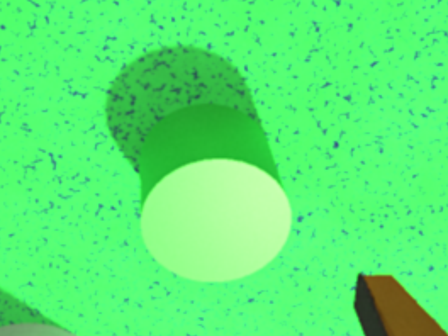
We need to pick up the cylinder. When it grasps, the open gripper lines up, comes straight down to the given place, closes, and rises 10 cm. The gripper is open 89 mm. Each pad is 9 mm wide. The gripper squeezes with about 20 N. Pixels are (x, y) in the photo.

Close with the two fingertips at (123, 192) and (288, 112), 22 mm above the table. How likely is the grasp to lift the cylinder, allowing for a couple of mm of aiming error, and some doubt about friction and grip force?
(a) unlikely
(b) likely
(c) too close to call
c
